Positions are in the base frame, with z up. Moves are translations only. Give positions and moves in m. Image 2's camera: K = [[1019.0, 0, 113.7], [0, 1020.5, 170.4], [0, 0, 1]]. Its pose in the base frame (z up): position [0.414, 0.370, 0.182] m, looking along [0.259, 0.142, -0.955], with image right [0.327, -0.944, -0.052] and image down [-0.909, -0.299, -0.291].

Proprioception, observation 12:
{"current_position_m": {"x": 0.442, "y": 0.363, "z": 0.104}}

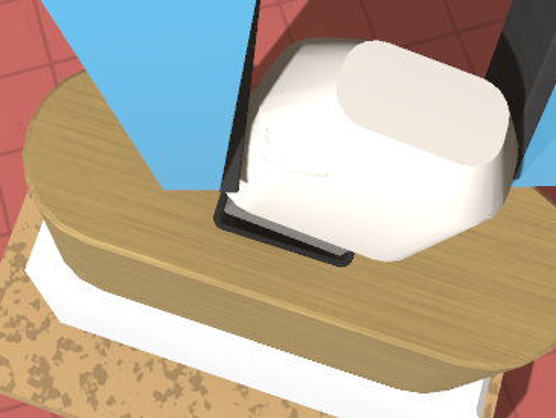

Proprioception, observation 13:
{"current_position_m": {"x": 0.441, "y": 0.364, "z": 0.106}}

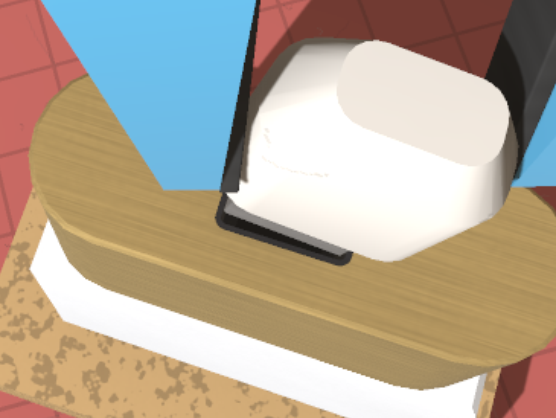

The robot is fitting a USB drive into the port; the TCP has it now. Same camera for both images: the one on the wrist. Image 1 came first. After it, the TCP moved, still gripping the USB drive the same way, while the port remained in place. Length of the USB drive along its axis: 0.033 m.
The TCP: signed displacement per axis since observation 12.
{"x": -0.001, "y": 0.001, "z": 0.002}

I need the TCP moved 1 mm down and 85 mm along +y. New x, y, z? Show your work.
Now at {"x": 0.441, "y": 0.364, "z": 0.106}
Move by {"x": 0.000, "y": 0.085, "z": -0.001}
x: 0.441 + 0.000 = 0.441
y: 0.364 + 0.085 = 0.449
z: 0.106 - 0.001 = 0.105
Answer: {"x": 0.441, "y": 0.449, "z": 0.105}
